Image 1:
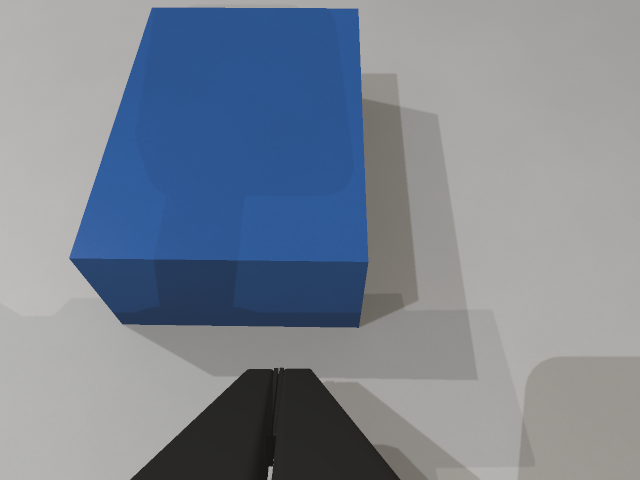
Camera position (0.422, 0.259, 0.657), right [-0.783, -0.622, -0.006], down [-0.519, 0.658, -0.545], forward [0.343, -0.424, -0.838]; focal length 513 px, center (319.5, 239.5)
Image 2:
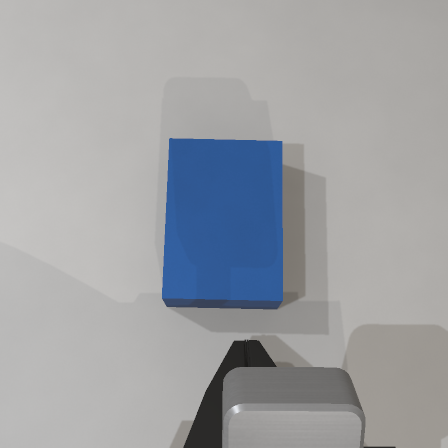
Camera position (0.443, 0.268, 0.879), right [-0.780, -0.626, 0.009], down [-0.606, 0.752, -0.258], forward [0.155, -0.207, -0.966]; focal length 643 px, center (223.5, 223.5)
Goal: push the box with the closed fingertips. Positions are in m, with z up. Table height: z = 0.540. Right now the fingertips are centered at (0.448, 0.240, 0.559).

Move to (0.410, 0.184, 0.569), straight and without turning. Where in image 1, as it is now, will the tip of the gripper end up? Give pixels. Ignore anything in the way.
(607, 264)

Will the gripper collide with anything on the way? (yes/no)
no
